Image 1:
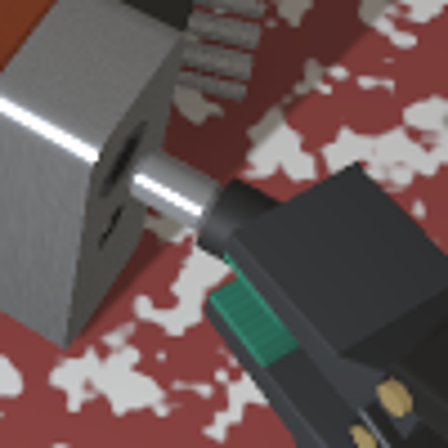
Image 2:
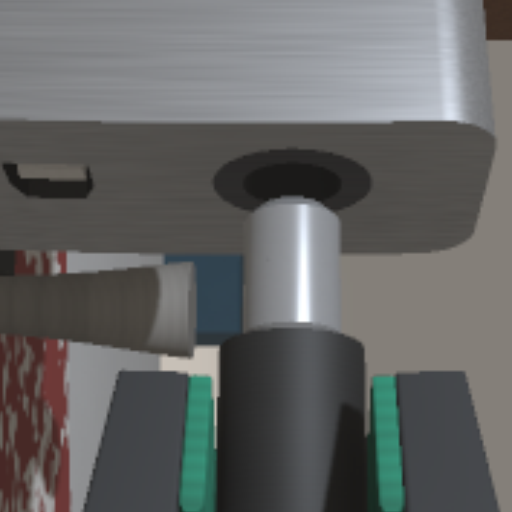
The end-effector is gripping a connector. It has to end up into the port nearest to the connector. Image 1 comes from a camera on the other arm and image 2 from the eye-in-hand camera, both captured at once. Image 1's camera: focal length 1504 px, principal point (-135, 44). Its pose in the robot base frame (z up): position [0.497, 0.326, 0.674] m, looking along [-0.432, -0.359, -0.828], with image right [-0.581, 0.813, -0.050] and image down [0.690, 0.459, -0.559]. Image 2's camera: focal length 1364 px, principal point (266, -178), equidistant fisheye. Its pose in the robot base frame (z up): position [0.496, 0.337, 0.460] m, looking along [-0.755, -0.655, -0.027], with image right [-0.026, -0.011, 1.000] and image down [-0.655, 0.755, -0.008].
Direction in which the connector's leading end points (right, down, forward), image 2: [0.01, -0.76, 0.66]
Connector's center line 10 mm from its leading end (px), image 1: (193, 199)
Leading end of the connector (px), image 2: (292, 210)
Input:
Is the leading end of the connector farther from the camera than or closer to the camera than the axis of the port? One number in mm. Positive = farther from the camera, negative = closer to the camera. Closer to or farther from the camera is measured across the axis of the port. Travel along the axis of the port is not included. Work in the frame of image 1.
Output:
0.0
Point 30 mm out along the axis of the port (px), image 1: (291, 254)
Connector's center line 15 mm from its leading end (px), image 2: (291, 361)
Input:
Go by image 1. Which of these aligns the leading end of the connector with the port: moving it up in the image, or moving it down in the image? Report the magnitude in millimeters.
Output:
0.0 mm
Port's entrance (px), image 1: (123, 160)
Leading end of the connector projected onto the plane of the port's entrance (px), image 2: (292, 184)
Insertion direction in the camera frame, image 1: [-0.81, -0.46, 0.36]
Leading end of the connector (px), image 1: (138, 168)
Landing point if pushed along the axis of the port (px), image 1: (123, 160)
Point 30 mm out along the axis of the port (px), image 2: (291, 494)
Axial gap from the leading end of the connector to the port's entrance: 2.7 mm
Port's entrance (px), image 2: (292, 184)
